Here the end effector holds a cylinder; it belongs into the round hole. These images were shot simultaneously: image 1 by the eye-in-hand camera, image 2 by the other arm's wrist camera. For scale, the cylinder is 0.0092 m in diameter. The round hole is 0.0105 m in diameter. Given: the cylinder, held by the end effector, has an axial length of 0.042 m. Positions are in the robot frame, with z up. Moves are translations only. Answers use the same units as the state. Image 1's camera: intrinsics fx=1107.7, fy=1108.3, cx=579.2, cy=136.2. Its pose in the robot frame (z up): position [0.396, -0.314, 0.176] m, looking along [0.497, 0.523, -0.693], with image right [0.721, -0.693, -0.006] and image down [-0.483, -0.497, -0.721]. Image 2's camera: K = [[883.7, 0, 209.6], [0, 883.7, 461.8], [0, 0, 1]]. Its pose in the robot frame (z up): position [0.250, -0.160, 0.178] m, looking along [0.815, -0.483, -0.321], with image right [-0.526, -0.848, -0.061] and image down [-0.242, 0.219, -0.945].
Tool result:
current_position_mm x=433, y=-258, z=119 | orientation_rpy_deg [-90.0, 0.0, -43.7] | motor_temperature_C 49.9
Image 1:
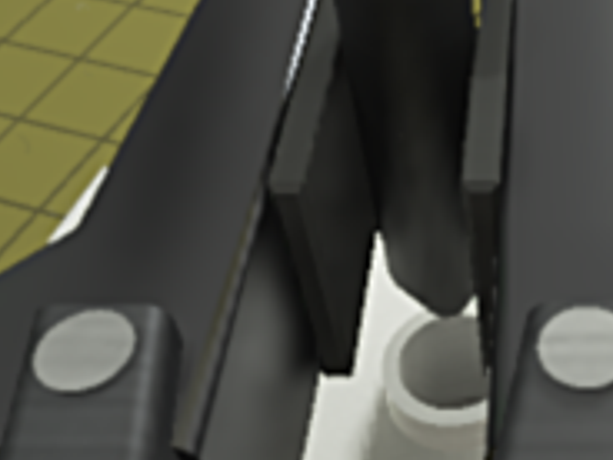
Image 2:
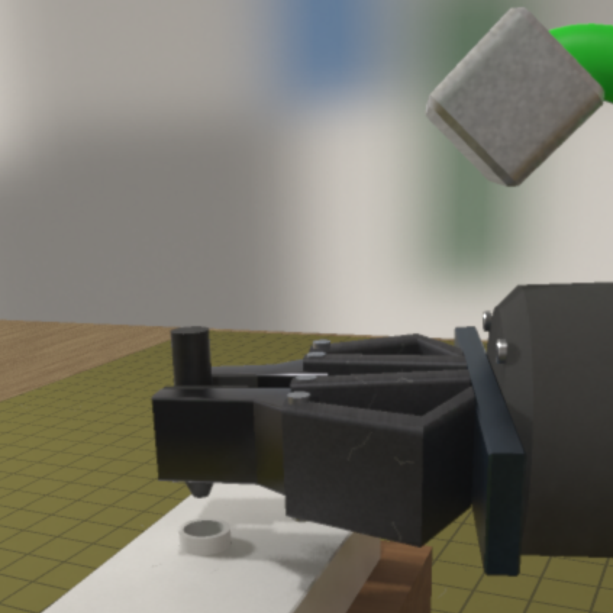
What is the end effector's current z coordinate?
119
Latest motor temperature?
49.9 C
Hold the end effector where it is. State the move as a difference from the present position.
x=0, y=0, z=0
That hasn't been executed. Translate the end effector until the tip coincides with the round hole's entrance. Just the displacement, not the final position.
x=0, y=0, z=-9
